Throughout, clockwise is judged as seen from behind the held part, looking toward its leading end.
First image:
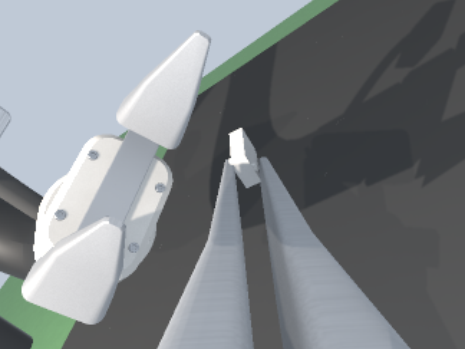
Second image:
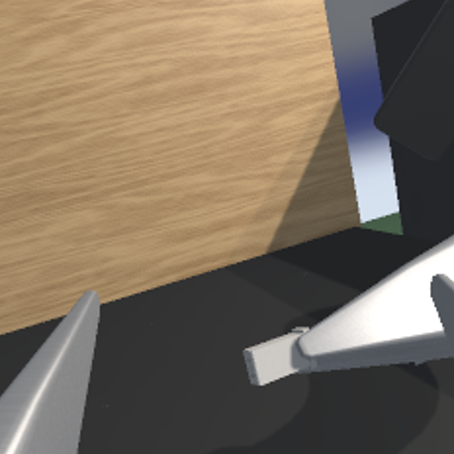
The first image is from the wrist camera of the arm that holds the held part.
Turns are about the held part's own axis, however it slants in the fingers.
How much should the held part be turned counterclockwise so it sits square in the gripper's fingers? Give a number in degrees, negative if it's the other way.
-27.6
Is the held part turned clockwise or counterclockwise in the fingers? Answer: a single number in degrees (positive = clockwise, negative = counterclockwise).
-27.6
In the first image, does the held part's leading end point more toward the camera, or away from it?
Away
